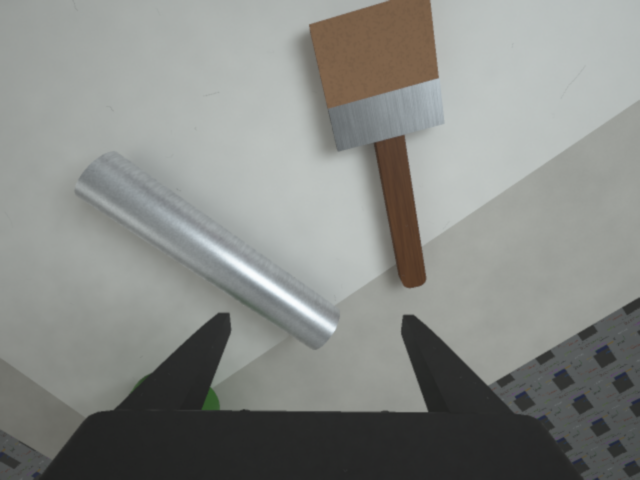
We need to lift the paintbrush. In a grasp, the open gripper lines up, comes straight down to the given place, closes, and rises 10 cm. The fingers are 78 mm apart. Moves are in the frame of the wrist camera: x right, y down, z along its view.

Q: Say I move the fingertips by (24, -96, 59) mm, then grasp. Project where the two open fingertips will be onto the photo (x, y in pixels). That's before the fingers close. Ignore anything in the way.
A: (293, 147) and (414, 149)

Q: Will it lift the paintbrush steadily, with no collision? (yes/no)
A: yes

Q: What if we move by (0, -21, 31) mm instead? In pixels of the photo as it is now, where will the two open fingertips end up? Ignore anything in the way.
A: (246, 268) and (387, 269)

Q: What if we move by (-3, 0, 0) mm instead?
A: (224, 321) and (395, 323)

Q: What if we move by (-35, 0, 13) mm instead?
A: (168, 314) and (325, 316)

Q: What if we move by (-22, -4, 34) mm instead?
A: (207, 299) and (346, 300)
